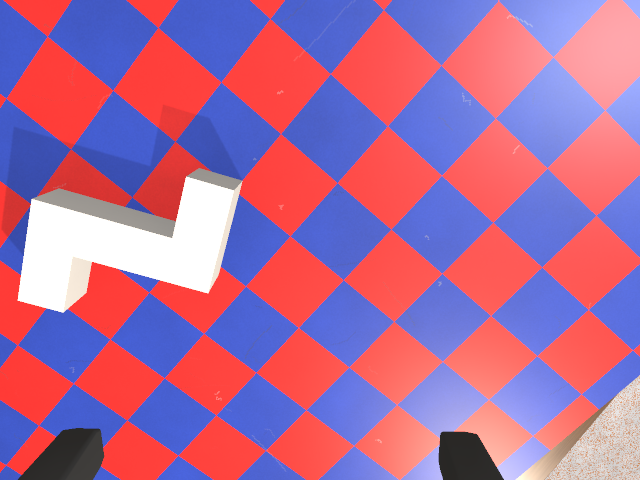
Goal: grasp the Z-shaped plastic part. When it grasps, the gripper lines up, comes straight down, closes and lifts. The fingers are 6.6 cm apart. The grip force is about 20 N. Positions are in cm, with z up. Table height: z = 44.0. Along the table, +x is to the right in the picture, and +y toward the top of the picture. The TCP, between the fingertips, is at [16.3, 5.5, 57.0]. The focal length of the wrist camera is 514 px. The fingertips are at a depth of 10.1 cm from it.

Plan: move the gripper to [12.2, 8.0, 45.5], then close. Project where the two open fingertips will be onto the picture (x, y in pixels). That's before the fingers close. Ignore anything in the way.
[111, 198] and [278, 199]

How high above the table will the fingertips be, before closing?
1.5 cm

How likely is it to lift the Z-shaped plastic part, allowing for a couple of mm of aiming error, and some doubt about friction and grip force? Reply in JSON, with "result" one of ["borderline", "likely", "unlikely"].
{"result": "borderline"}

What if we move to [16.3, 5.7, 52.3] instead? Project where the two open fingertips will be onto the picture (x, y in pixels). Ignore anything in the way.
[170, 326] and [403, 327]
